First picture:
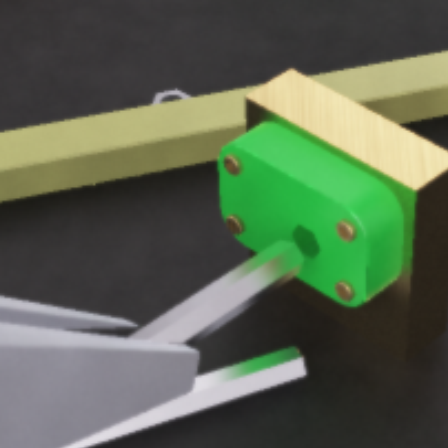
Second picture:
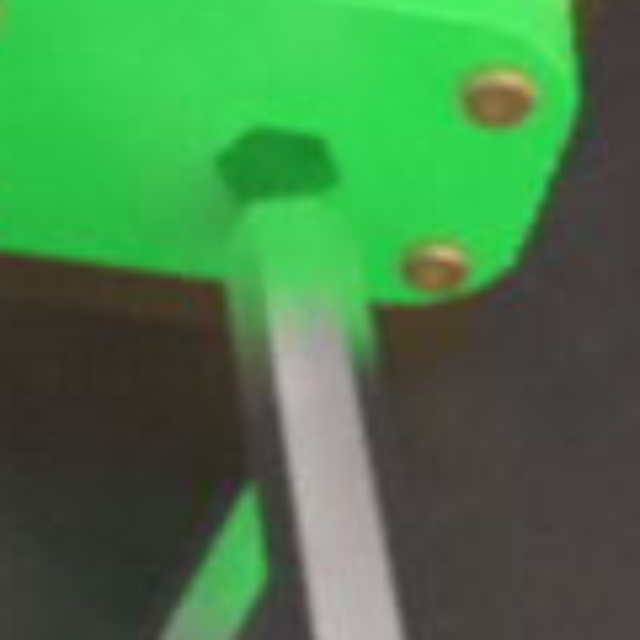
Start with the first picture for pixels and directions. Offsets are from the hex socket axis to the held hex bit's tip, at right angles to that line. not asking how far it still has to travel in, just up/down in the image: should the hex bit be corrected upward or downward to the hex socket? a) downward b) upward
b
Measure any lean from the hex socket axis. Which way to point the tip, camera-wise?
Toward the camera.
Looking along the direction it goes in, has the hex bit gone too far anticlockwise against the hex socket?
Yes
